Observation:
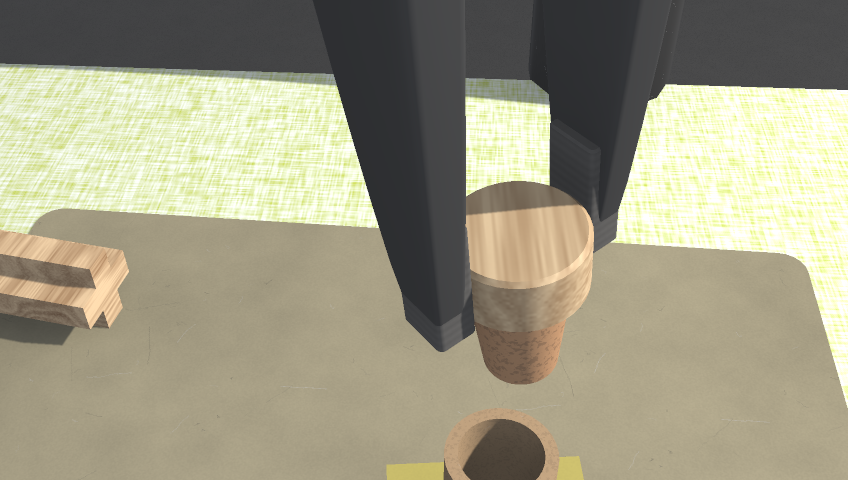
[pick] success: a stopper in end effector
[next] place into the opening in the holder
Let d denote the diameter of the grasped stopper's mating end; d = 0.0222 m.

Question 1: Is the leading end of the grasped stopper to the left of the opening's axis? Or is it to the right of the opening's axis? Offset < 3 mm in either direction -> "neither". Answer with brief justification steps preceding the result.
Tip at x=520, y=353, opening at x=501, y=454
Gap along the axis ≈ 36.0 mm
Pushed straight in, it lands at x=511, y=444
Its miss has a component of 9.1 px to the right
Scale that way ≈ 3.87 px/mm
Offset = 9.1 / 3.87 = 2.4 mm
Answer: neither
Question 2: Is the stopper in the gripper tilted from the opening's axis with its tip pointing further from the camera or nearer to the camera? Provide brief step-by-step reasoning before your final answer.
If it were straight, the stopper would be seen about 41° from end-on
It's seen about 37° from end-on
Its top leans 41 - 37 = 4° nearer to the camera, so its tip points further from the camera
Answer: Further
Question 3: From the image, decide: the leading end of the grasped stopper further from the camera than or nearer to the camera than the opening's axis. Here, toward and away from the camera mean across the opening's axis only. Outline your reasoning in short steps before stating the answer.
Tip at x=520, y=353, opening at x=501, y=454
Gap along the axis ≈ 36.0 mm
Pushed straight in, it lands at x=511, y=444
Its miss has a component of 10.4 px further from the camera
Scale that way ≈ 3.19 px/mm
Offset = 10.4 / 3.19 = 3.3 mm
Answer: Further
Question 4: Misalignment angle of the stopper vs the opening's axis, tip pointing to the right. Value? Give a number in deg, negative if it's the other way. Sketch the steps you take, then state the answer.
Tip at x=520, y=353
30 mm back along its center line: x=518, y=268
If it were straight, that would be at x=529, y=261
The difference has a component of 10.6 px to the left
At about 4.69 px/mm, that's 10.6 / 4.69 = 2.3 mm
Its top leans asin(2.3 / 30) = 4° that way, so its tip points to the right
Answer: +4
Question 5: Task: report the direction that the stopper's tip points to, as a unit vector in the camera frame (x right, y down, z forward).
[0.09, 0.69, 0.71]
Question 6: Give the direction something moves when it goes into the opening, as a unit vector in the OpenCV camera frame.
[0.00, 0.74, 0.67]
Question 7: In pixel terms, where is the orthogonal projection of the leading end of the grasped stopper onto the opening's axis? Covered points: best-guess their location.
x=509, y=363
